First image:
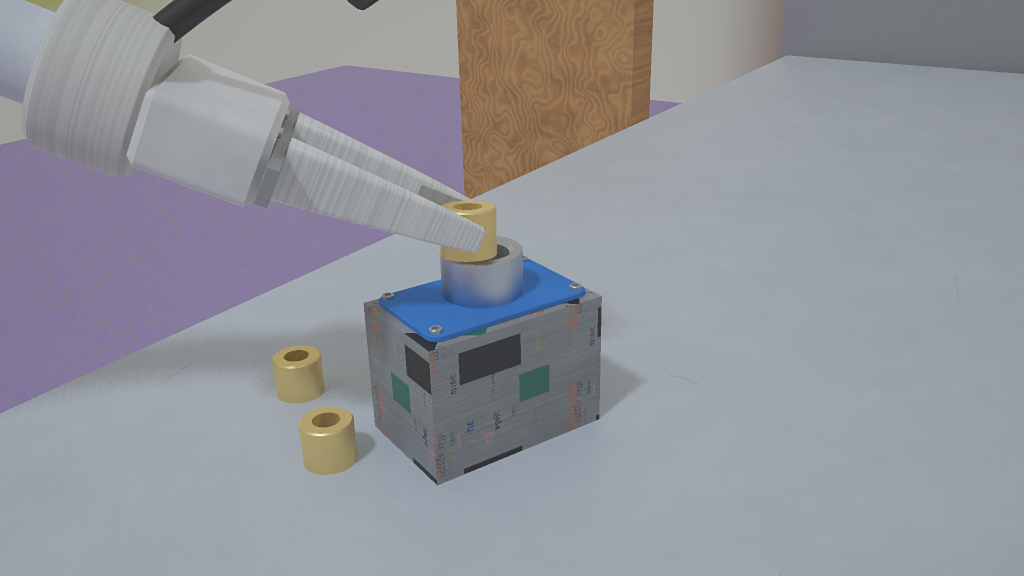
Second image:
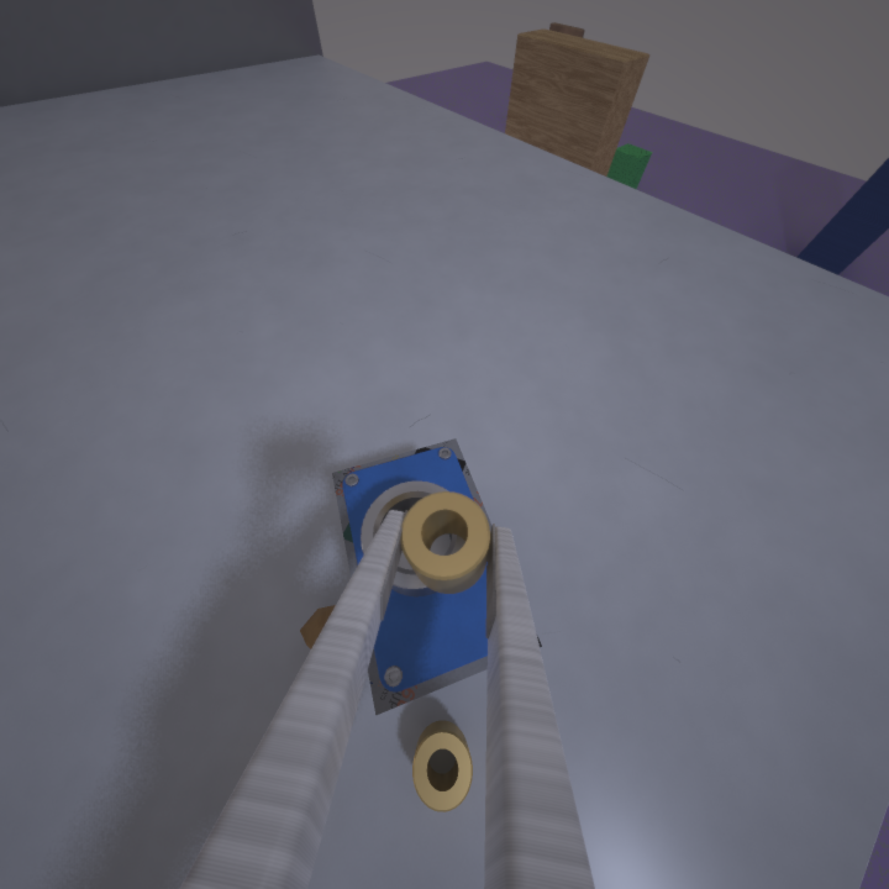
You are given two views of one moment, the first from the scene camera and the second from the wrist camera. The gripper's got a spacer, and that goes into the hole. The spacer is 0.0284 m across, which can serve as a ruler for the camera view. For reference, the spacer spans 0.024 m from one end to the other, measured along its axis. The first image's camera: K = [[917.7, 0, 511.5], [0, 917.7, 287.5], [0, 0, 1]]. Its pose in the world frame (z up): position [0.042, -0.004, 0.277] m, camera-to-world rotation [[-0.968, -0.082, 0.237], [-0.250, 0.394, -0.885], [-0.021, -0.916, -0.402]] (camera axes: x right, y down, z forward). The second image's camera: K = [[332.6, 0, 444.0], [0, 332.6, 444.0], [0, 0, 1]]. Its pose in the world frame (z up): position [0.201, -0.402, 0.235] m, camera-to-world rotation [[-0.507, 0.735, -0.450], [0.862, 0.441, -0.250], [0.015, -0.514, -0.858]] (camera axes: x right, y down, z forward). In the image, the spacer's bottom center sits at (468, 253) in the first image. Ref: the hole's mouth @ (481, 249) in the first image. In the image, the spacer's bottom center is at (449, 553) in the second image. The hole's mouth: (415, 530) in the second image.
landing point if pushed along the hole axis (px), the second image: (449, 555)
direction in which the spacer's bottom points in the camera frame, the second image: [0.07, 0.55, 0.83]
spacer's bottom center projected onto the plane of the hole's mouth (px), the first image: (469, 260)
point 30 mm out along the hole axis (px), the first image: (479, 194)
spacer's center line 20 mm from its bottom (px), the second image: (445, 536)
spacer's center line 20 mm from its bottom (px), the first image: (467, 215)
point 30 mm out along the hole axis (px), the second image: (409, 502)
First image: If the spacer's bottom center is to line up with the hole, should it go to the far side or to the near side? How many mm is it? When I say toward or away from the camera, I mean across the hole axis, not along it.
far side, 15.2 mm
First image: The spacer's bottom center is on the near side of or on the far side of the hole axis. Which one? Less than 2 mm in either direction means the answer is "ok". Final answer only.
near side
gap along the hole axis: 3.8 mm
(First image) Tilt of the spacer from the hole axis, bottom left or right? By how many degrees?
left, 1.1 deg
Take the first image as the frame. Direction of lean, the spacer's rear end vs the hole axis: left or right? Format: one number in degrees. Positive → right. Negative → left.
1.1
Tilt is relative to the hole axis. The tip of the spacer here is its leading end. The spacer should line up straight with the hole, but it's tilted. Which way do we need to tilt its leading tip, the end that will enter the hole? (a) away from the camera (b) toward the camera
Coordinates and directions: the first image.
a
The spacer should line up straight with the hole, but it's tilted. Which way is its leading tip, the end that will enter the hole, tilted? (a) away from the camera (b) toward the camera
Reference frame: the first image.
b
